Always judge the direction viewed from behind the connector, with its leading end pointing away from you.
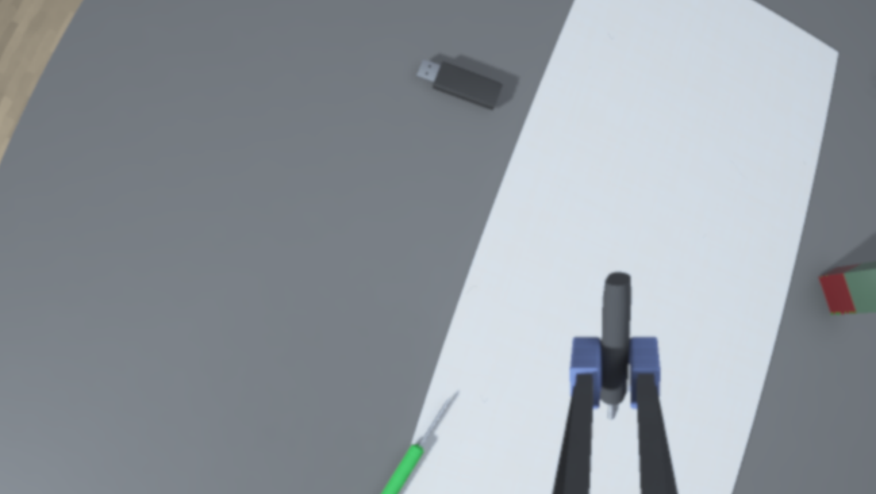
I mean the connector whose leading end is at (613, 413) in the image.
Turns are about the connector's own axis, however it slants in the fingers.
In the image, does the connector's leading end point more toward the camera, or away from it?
Away
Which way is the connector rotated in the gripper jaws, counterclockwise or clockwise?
Clockwise
